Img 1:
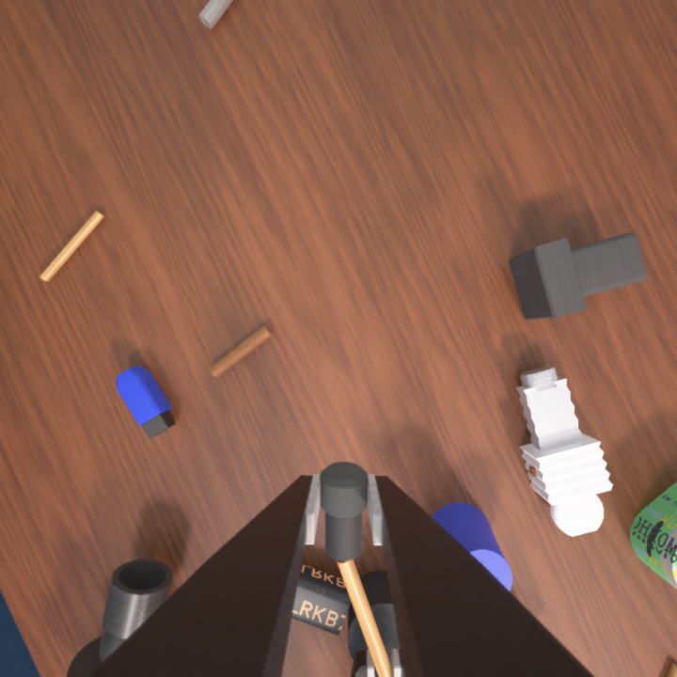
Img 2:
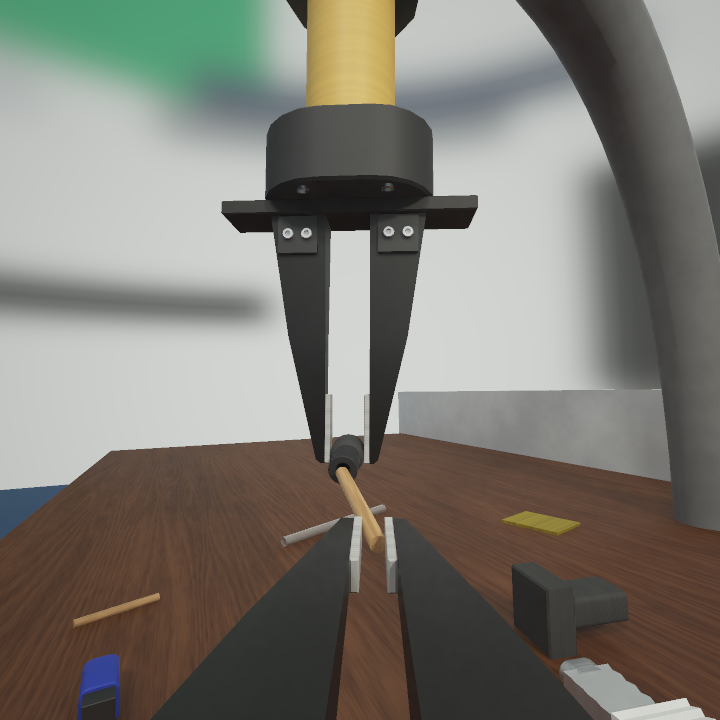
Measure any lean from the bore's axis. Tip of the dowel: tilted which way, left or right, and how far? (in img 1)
17° to the left
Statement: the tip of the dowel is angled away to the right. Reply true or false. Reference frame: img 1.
false
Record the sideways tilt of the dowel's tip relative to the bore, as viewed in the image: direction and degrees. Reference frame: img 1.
Left, 17°
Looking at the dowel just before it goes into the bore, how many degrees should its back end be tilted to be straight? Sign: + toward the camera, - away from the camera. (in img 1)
+2°
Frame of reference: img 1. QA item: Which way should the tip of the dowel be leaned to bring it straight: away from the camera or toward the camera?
The tip should be leaned 2° away from the camera.
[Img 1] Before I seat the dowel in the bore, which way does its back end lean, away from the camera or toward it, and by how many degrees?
Away from the camera, by 2 degrees.
